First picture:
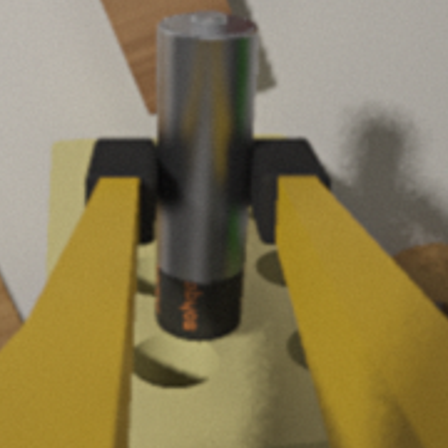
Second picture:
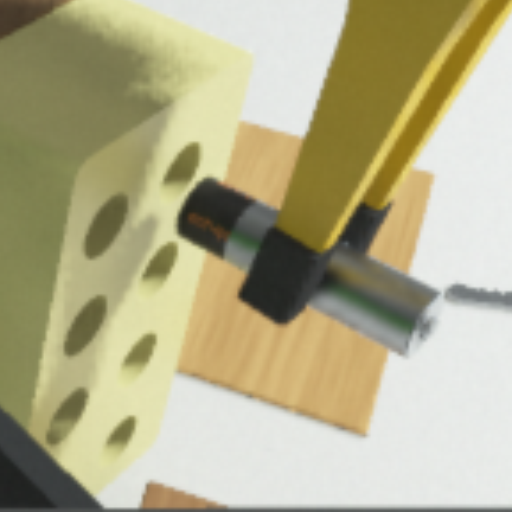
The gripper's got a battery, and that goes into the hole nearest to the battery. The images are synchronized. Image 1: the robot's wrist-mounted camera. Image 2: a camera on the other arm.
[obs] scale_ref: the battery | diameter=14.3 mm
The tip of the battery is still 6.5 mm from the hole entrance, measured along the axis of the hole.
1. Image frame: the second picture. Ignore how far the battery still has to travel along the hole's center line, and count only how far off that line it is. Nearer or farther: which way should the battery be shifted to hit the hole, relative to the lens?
Farther
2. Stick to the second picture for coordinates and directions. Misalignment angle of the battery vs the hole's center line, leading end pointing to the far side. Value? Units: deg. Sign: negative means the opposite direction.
0
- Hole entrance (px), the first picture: (173, 360)
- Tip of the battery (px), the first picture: (198, 318)
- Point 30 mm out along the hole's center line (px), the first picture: (177, 201)
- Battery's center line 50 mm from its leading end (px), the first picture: (208, 23)
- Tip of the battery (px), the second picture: (193, 206)
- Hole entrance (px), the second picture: (180, 173)
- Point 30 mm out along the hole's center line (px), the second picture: (311, 239)
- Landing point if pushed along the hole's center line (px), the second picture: (167, 192)
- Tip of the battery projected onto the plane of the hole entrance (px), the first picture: (196, 348)
